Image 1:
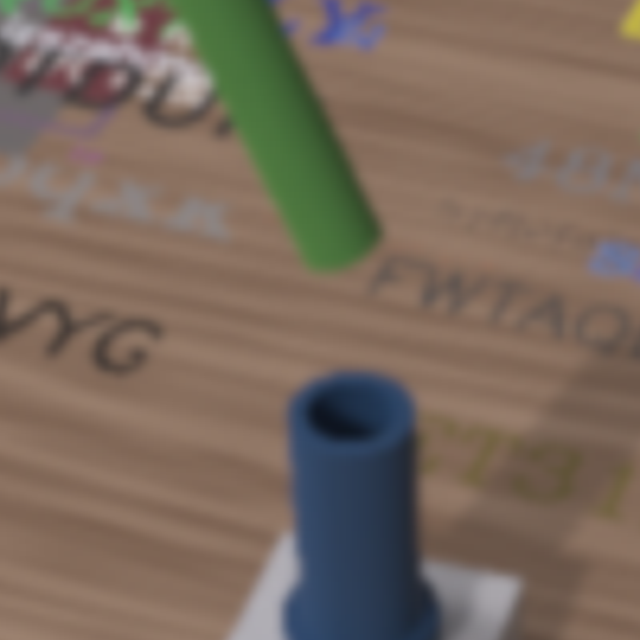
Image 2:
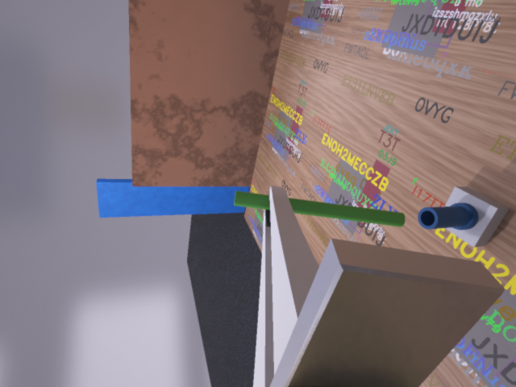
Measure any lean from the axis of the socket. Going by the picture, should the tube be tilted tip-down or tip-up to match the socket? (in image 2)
tip-up

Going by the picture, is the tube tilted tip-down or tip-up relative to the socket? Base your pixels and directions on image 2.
tip-down

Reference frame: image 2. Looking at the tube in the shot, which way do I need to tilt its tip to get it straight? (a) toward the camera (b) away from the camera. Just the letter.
b

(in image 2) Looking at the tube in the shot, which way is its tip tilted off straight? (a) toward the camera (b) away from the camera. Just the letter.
a

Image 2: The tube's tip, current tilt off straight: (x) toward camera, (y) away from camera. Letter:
x
